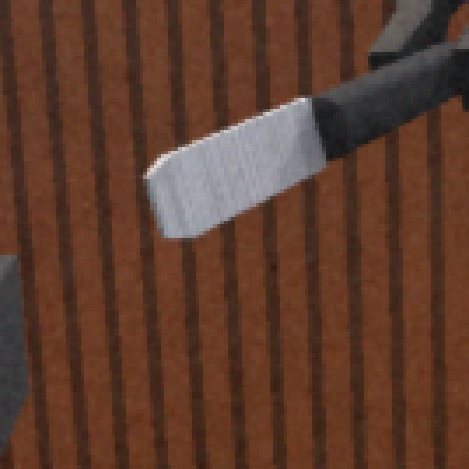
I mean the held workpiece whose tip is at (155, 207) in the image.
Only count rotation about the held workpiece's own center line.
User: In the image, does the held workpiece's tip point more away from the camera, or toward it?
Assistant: Toward

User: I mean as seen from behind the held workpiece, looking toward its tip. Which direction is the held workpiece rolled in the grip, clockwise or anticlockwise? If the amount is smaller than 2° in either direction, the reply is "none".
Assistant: Clockwise

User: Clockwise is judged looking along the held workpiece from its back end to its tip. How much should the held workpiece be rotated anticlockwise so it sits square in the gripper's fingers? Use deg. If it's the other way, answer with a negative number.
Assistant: +10

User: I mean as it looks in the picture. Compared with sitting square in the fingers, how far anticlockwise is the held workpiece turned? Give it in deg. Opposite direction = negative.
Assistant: +10

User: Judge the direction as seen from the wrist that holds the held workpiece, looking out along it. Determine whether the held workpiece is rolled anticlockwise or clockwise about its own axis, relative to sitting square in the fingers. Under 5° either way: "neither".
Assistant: Clockwise
